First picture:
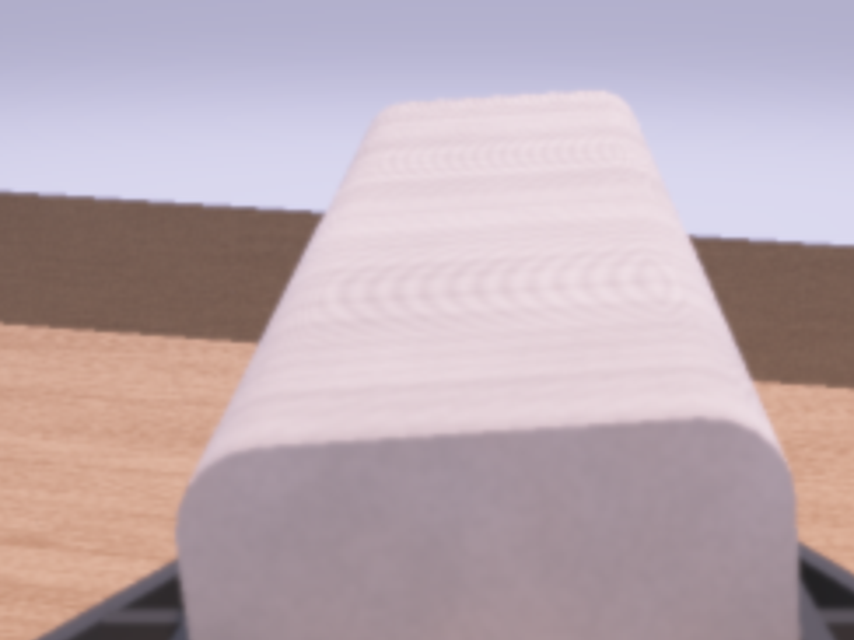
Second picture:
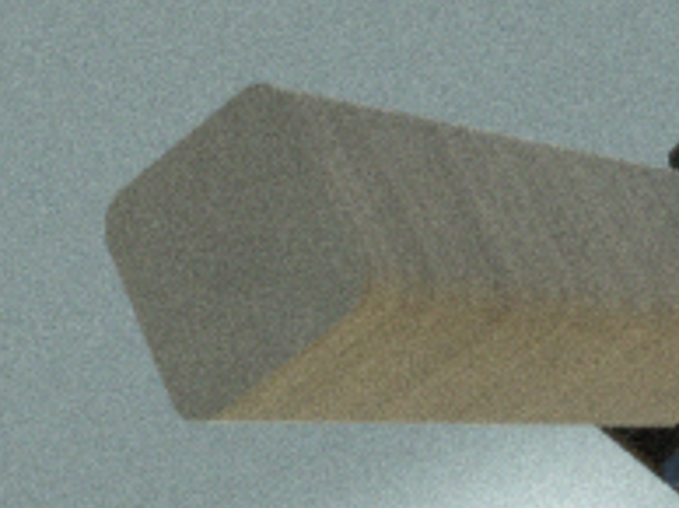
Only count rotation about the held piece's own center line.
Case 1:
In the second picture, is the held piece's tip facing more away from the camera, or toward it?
Toward
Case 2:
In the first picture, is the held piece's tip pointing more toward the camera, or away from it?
Away
